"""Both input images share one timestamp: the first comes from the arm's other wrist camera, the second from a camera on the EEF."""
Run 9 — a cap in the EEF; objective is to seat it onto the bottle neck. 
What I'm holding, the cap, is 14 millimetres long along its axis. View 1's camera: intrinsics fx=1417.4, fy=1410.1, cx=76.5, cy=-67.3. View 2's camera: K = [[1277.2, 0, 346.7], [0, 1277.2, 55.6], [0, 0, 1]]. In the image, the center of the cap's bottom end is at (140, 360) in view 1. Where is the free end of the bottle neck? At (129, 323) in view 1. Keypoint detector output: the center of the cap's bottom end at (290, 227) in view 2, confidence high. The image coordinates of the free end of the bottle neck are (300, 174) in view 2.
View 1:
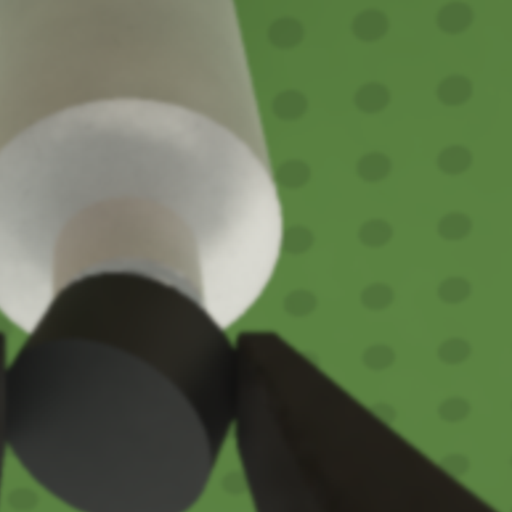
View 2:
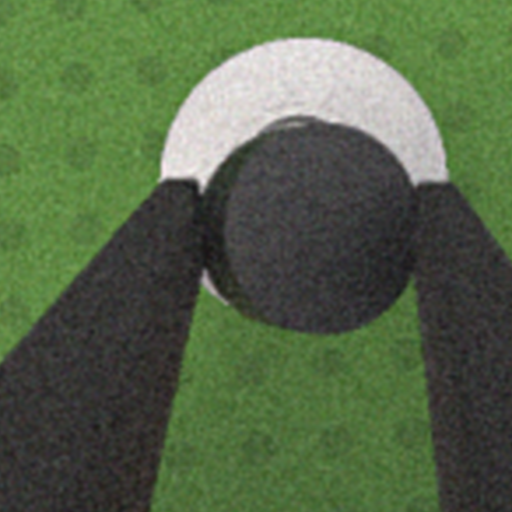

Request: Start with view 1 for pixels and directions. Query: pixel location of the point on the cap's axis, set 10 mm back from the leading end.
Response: (112, 412)
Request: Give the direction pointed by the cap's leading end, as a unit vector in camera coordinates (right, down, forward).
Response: [0.37, -0.37, 0.85]
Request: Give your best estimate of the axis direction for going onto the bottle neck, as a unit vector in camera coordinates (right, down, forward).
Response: [0.00, -0.40, 0.92]
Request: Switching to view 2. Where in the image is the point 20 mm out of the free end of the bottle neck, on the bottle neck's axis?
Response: (295, 167)
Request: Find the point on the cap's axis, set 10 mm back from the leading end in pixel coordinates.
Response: (316, 227)
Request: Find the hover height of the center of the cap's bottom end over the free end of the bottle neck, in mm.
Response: 17 mm
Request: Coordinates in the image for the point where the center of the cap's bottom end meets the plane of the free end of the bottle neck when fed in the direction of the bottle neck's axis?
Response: (294, 228)
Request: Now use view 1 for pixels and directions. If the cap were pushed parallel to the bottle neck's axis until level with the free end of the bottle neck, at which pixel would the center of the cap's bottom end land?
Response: (135, 275)
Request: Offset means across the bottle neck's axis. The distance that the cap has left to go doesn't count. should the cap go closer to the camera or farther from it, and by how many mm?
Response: farther from the camera, 8 mm
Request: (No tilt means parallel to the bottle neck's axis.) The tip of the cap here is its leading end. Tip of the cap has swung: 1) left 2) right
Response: 2
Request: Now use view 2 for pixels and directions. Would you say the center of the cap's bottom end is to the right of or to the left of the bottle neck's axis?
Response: Left
